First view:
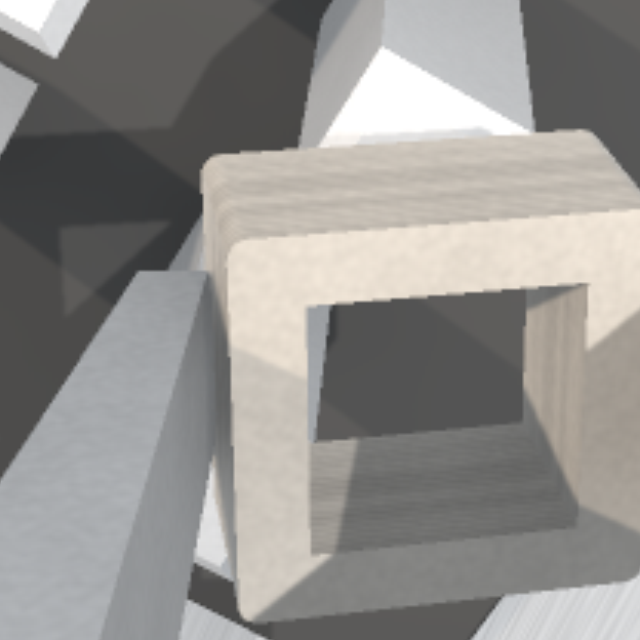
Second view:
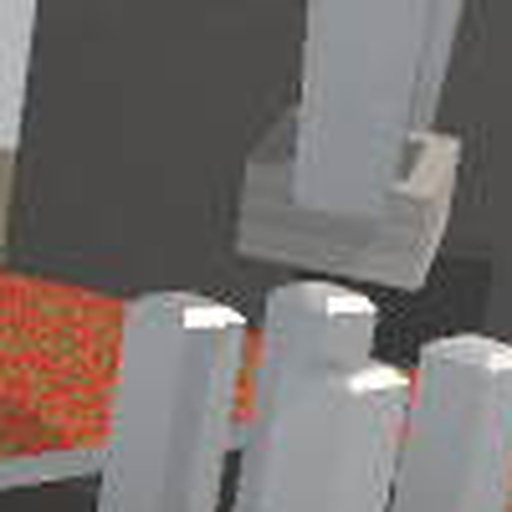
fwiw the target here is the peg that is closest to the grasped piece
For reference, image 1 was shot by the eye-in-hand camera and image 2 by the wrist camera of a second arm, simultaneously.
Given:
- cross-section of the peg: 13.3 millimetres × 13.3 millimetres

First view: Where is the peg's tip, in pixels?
[411, 172]

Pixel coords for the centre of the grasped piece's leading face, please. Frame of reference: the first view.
[402, 322]

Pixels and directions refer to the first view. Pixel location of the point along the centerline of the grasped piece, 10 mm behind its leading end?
[434, 392]

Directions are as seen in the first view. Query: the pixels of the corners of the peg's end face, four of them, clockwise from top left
[390, 91], [498, 153], [432, 251], [325, 191]

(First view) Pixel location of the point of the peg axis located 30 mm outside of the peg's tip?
[404, 364]

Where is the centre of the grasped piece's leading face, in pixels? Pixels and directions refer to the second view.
[344, 239]

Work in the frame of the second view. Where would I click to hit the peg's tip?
[348, 361]

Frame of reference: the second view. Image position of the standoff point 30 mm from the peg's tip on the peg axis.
[383, 157]

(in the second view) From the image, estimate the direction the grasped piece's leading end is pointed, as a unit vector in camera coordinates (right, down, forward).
[-0.10, 0.87, 0.48]

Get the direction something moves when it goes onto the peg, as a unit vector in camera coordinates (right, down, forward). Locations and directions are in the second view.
[-0.15, 0.95, 0.28]

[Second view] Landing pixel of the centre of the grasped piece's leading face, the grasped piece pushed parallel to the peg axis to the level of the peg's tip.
[324, 355]

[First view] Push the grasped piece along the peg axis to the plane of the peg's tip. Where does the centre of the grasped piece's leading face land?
[406, 217]

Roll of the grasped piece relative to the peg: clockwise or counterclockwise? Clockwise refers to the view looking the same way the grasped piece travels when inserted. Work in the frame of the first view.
Counterclockwise

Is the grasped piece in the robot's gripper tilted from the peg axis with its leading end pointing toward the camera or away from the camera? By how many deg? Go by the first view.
Away, 1.1°

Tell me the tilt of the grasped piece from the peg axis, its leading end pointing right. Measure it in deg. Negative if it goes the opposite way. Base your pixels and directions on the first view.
-12.4

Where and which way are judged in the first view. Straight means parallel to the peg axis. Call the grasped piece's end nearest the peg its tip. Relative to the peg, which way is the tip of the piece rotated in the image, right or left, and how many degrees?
Left, 12.4 degrees

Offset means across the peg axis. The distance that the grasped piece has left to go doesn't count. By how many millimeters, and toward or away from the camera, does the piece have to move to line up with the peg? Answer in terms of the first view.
3.6 mm toward the camera.

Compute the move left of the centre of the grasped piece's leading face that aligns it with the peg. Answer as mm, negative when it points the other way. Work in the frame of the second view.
-3.5

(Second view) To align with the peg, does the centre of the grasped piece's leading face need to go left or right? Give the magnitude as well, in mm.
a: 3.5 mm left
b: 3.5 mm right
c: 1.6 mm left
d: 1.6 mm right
b

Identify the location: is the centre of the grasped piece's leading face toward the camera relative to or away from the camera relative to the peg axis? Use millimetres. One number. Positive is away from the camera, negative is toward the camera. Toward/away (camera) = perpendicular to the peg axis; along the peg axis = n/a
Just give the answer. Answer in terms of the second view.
0.8

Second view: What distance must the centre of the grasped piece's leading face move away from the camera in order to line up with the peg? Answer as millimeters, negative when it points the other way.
-0.8
